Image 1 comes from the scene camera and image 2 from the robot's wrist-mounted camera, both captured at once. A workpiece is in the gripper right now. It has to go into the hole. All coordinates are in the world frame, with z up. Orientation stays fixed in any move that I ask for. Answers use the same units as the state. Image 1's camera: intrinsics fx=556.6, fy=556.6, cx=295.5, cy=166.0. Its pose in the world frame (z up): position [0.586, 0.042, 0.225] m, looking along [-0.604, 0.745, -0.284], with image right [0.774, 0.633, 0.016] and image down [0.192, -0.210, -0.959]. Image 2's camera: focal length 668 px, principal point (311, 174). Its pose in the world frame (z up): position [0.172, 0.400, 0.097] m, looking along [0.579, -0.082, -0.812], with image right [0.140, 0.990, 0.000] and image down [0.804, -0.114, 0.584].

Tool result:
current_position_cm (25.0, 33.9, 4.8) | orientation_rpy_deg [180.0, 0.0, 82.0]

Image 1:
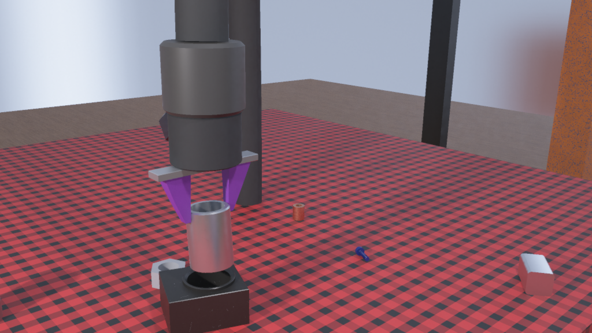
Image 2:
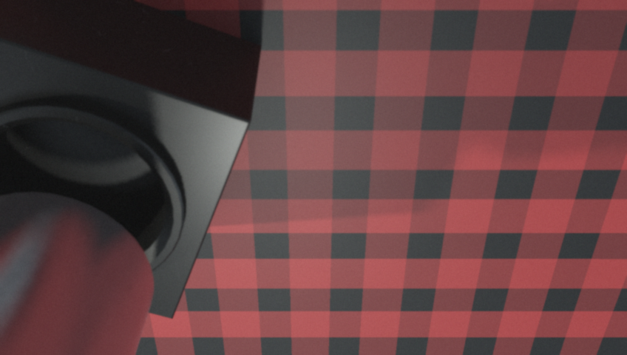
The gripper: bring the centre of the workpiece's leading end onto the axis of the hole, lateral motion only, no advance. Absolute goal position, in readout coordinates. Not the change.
(24.5, 34.0, 4.8)
